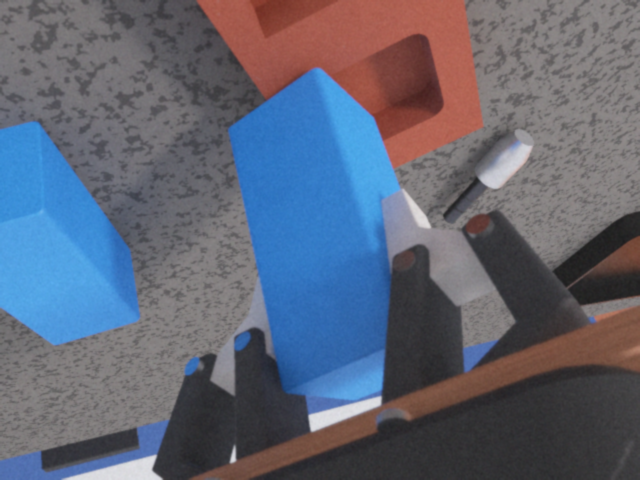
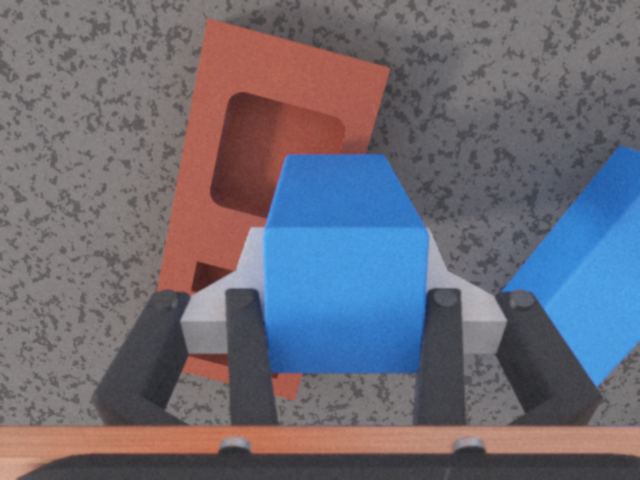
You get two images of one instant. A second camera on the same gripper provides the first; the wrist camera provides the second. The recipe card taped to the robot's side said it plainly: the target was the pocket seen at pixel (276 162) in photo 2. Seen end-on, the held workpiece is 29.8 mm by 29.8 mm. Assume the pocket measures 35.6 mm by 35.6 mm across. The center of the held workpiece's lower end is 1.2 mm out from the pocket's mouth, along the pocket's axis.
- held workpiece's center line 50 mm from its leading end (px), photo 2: (341, 264)
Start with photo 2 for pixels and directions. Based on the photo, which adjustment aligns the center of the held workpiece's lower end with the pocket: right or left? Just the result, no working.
left
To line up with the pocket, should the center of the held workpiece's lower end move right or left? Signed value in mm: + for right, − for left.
-17.9
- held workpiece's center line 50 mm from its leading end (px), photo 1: (352, 290)
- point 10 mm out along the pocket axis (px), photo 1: (389, 129)
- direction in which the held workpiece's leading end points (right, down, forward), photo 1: [-0.24, -0.85, 0.48]
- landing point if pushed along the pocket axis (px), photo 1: (302, 120)
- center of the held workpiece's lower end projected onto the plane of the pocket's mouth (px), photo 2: (335, 202)
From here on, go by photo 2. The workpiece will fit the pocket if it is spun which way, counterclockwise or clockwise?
clockwise
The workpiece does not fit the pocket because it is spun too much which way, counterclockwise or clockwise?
counterclockwise
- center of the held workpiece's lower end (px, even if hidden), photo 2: (335, 203)
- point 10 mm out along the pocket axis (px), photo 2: (271, 169)
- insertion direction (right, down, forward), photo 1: [-0.29, -0.82, 0.49]
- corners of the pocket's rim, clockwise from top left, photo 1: (295, 92), (425, 27), (446, 110), (338, 162)
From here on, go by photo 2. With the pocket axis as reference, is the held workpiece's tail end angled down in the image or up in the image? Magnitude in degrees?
down, 1°
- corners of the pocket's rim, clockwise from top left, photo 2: (230, 88), (349, 120), (318, 232), (207, 202)
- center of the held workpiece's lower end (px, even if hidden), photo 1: (303, 123)
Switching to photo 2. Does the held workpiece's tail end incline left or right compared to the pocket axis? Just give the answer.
right
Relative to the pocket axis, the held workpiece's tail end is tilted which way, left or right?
right
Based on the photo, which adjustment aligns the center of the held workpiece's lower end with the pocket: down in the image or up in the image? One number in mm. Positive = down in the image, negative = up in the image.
-11.9
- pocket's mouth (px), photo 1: (376, 102)
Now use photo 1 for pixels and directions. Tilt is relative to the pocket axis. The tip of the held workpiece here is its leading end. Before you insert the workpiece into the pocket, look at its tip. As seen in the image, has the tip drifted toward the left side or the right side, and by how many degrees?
The right side, 3 degrees
